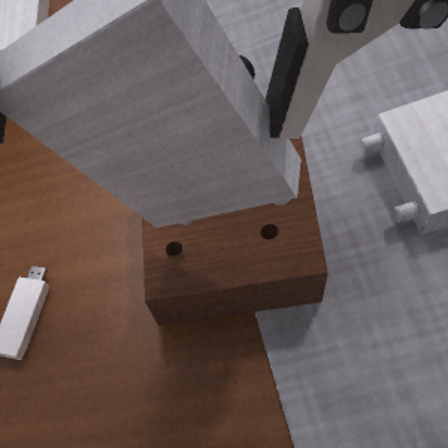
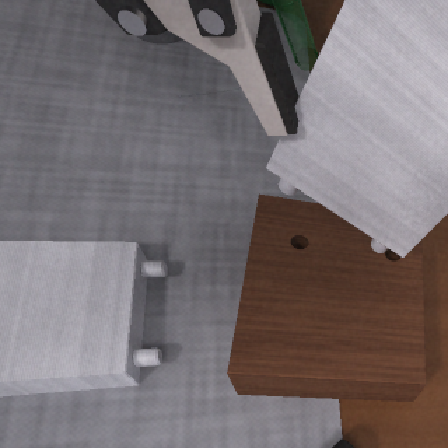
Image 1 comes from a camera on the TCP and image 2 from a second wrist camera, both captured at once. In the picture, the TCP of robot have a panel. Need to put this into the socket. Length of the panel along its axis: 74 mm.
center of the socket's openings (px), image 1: [220, 240]
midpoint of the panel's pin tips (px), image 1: [232, 208]
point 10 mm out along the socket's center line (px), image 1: [217, 223]
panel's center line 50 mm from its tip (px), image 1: [136, 109]
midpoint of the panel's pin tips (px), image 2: [334, 219]
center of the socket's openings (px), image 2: [347, 248]
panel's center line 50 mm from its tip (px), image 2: [420, 99]
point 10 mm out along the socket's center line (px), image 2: [349, 230]
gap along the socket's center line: 15 mm
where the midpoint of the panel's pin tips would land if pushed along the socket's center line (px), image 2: [332, 247]
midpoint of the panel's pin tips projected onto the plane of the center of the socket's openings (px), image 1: [235, 236]
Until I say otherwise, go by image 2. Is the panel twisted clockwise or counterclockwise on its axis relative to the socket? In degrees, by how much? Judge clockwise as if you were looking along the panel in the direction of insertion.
clockwise, 14 degrees
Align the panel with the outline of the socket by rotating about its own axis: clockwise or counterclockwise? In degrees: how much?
counterclockwise, 14 degrees
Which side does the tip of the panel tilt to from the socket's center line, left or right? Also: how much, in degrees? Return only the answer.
left, 22 degrees
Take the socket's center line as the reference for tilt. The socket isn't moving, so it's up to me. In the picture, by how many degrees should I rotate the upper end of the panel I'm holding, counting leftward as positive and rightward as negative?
22°
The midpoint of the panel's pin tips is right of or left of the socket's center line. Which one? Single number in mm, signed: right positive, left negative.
-5
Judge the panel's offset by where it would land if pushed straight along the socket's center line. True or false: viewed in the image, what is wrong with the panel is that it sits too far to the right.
False
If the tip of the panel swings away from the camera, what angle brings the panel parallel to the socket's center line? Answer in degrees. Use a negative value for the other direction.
4
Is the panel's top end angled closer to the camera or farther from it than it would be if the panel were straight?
It's angled farther from the camera.
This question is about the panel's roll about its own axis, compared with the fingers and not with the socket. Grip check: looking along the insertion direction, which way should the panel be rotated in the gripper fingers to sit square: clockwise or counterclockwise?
Counterclockwise
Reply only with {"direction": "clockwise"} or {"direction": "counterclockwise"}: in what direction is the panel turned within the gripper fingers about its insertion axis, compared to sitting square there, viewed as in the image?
{"direction": "clockwise"}
